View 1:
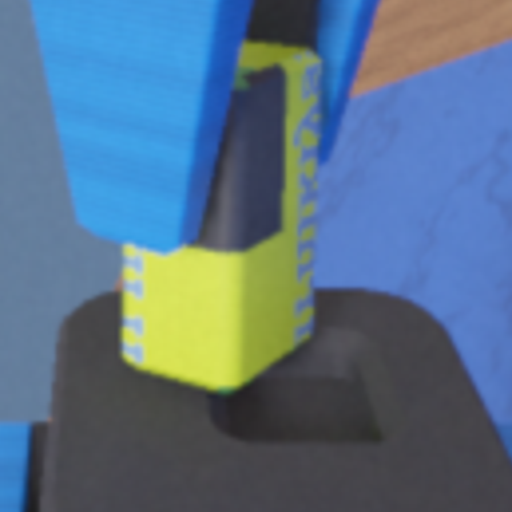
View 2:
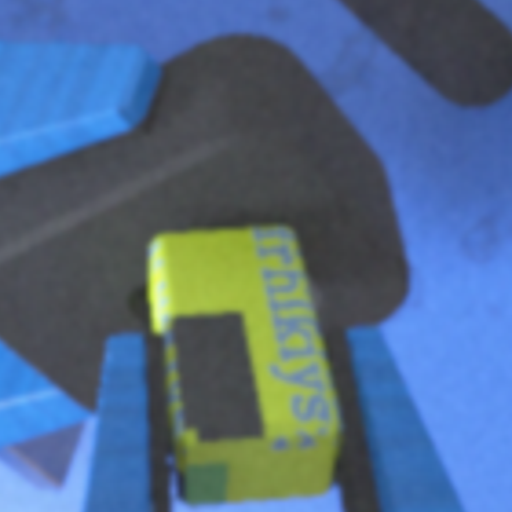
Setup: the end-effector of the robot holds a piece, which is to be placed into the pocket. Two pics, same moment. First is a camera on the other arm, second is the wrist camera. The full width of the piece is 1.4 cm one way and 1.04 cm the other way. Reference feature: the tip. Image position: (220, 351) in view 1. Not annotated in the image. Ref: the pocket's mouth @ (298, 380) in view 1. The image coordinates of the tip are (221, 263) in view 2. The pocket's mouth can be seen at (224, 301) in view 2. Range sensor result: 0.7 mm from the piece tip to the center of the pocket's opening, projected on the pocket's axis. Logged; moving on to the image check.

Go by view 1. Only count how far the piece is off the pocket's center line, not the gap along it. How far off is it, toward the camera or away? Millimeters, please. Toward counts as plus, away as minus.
-2.6 mm

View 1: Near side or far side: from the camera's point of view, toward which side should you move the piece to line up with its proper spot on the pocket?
Near side

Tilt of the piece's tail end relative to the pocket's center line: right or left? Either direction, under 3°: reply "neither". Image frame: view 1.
neither

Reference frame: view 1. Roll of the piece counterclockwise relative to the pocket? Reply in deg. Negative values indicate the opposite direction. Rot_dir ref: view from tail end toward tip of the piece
-35

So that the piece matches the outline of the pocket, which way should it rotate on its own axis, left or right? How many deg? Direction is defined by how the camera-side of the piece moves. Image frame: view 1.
Right, 35°

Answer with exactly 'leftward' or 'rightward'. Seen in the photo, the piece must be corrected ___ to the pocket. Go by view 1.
rightward

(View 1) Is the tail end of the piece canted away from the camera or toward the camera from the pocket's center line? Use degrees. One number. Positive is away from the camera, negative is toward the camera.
4

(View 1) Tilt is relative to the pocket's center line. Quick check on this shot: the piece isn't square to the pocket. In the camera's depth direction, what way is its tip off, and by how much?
Toward the camera, 4°

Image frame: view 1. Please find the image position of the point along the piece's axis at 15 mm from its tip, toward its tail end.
(223, 171)

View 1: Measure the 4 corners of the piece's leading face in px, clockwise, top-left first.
(130, 365), (212, 315), (305, 339), (228, 393)

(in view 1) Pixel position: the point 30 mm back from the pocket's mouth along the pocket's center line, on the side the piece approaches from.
(313, 6)

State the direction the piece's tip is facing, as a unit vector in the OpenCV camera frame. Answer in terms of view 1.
[0.00, 0.98, 0.20]

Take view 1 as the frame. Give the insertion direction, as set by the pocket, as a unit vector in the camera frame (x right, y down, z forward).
[0.00, 0.96, 0.27]

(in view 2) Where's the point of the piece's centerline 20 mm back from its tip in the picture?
(252, 430)

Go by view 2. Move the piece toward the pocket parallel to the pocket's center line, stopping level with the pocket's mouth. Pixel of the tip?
(220, 257)

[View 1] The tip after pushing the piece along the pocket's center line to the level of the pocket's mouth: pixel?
(219, 360)

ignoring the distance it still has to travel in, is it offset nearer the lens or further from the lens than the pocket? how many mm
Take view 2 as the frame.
nearer the lens, 6.7 mm

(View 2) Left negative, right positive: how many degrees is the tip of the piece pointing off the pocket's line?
-4°

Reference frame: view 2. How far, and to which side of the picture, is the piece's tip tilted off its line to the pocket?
4° to the left
